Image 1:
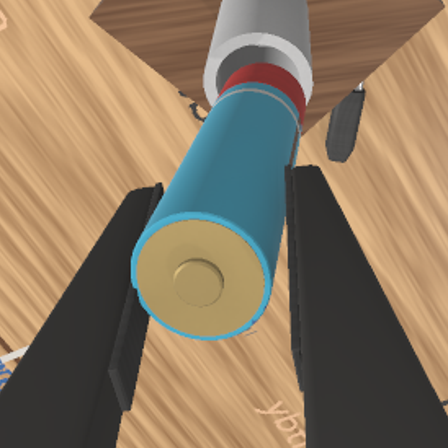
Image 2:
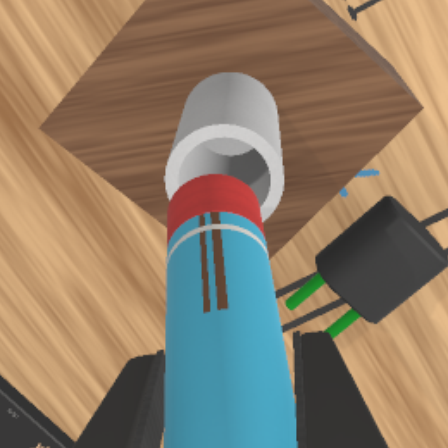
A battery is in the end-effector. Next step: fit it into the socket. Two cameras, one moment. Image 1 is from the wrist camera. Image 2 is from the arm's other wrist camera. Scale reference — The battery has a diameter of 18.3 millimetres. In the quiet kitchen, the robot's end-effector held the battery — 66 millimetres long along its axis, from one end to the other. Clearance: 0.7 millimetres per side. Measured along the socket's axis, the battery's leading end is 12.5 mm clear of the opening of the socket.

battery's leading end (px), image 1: x=263, y=102
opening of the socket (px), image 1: x=257, y=82
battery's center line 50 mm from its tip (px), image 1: x=221, y=219
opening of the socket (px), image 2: x=224, y=181
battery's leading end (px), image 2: x=213, y=212
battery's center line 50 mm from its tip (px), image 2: x=230, y=408
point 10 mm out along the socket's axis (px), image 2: x=222, y=199
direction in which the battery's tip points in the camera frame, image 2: [-0.10, -0.50, 0.86]
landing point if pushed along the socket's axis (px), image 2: x=216, y=188
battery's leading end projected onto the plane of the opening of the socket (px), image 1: x=265, y=76
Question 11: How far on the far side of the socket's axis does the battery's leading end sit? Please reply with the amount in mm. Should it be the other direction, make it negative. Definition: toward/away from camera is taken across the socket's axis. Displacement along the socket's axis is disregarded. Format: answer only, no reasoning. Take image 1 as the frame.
-1.8
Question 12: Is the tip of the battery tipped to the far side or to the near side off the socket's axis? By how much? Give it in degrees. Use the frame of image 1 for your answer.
far side, 8 deg
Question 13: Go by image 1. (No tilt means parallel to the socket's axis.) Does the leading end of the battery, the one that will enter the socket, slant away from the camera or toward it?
away
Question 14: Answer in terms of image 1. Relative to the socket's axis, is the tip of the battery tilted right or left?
right
